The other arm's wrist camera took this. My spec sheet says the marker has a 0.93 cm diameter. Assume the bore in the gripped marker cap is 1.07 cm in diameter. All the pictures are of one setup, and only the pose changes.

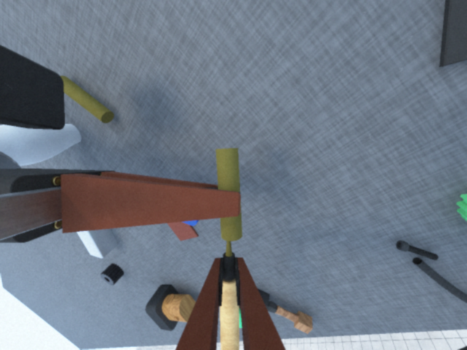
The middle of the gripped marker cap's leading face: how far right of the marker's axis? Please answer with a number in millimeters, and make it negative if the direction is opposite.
2.1

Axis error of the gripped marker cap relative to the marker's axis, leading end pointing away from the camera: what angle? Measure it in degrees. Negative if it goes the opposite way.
2

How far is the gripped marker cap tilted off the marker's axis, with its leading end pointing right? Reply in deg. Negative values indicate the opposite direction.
3

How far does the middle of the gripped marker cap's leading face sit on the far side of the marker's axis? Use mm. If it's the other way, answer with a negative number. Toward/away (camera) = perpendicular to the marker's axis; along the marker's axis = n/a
-4.5

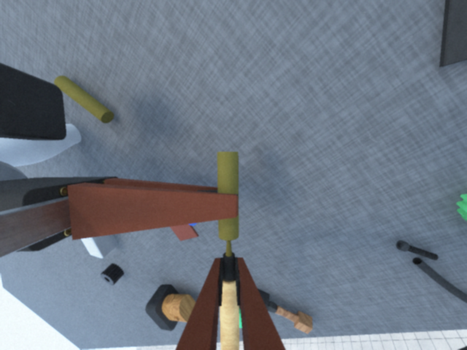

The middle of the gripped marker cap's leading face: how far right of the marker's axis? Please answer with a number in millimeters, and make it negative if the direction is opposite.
0.0

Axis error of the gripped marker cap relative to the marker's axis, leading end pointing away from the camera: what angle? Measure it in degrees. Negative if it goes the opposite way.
0

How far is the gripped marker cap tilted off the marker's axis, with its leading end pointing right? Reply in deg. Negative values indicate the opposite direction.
0

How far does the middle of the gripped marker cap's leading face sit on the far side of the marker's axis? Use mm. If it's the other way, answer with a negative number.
0.0

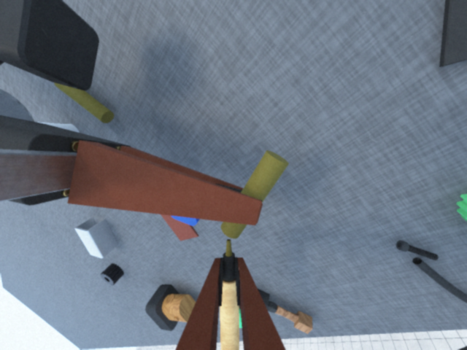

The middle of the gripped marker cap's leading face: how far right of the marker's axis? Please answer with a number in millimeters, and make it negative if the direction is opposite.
1.1

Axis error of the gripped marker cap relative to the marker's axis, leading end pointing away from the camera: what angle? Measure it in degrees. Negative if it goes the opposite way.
20

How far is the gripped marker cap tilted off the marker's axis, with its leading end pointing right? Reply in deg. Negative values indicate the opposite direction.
-27

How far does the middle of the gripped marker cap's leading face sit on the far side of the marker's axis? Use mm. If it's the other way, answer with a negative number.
-3.8

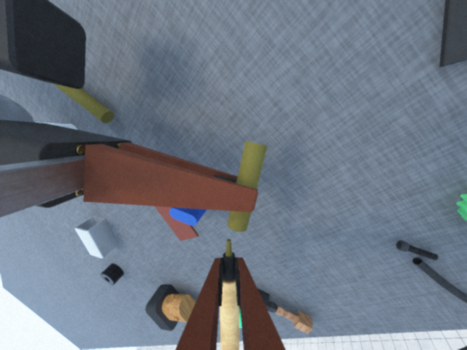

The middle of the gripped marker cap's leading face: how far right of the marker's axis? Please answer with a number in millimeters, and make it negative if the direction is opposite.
5.8

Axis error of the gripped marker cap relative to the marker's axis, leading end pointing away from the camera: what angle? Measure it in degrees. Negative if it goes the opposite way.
7

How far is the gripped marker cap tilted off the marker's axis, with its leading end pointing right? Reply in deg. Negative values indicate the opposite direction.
-12

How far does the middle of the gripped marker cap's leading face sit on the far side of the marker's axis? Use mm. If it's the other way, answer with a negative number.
0.2

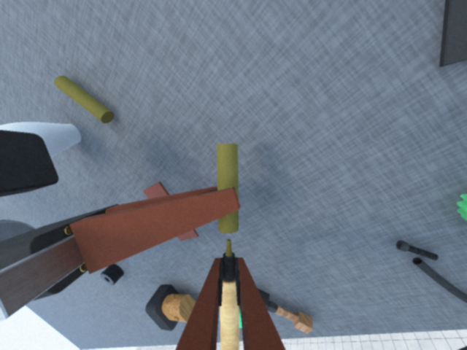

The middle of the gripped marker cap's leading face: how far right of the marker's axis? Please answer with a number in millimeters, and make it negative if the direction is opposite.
-0.2

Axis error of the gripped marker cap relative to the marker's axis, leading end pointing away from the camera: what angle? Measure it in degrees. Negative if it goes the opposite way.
0

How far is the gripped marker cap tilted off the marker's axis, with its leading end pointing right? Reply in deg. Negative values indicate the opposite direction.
0

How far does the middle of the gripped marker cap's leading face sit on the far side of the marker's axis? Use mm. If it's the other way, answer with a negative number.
0.0
